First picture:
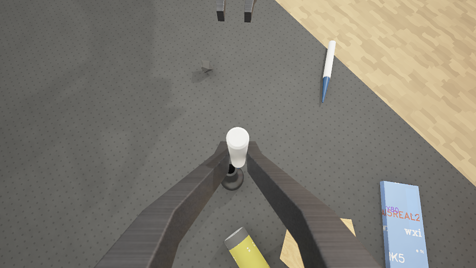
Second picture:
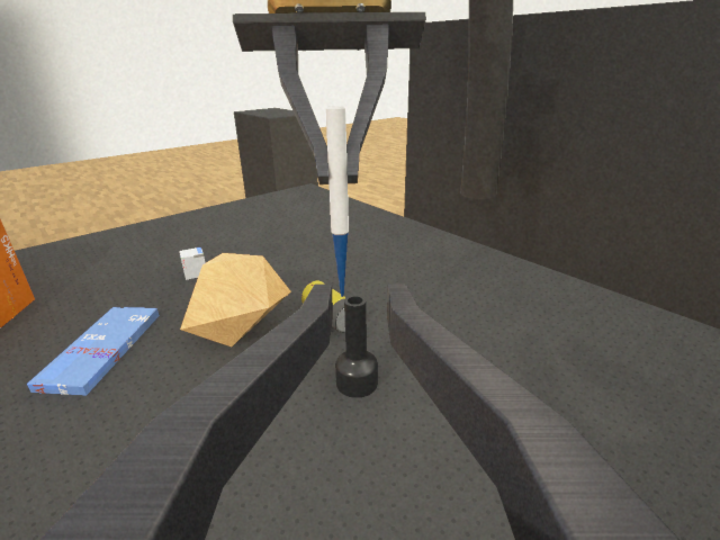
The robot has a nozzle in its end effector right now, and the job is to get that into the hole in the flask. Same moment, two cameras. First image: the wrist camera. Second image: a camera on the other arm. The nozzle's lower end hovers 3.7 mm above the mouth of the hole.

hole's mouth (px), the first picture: (230, 168)
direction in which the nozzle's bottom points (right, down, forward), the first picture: [0.00, 0.27, 0.96]
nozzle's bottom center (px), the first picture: (238, 167)
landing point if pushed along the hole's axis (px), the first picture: (238, 168)
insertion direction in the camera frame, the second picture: [0.01, 0.89, 0.46]
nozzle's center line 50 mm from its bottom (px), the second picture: (339, 217)
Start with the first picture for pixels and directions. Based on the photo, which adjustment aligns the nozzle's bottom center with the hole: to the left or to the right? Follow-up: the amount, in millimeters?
left, 7.8 mm
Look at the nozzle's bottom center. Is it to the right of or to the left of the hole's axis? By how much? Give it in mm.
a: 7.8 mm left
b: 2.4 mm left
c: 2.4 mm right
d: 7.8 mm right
d
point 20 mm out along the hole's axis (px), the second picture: (354, 271)
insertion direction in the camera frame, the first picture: [0.00, 0.34, 0.94]
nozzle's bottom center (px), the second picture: (342, 296)
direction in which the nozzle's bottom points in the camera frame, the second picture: [0.02, 0.92, 0.40]
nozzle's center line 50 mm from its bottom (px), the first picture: (238, 159)
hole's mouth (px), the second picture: (355, 300)
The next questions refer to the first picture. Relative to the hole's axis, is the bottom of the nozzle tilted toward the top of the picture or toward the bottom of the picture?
up
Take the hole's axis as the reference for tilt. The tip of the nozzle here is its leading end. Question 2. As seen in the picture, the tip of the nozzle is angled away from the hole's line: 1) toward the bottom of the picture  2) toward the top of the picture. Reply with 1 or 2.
2
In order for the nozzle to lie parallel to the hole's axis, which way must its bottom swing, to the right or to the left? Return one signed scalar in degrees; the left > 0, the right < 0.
+0.3
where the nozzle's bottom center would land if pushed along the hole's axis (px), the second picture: (342, 301)
